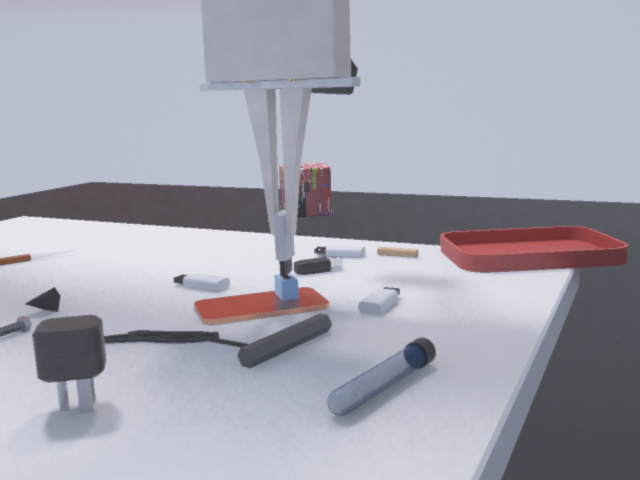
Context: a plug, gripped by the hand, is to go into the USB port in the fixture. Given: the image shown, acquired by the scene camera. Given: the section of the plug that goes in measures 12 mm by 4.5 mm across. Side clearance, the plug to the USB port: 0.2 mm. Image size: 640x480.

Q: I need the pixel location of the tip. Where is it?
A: (286, 273)

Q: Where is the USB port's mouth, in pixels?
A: (285, 276)

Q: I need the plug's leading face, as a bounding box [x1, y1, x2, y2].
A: [279, 270, 292, 276]

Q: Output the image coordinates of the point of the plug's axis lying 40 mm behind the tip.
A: (283, 219)

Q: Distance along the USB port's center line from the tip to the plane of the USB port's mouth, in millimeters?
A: 3.0 mm

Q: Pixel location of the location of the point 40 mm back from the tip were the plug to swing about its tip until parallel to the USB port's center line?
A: (284, 218)

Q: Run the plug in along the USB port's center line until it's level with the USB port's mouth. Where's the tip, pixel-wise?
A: (286, 277)

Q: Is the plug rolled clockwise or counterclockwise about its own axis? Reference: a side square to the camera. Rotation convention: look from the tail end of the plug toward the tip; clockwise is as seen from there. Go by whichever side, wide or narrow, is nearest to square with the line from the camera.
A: clockwise

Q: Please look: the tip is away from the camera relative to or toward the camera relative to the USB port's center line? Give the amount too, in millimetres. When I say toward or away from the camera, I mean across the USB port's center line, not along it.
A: Hard to tell from this view: probably between 11.0 mm toward and 1.0 mm away. A closer look or another angle would help.

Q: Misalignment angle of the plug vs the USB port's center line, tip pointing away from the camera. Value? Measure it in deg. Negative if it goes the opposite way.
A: 5

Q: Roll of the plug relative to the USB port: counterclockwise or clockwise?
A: clockwise
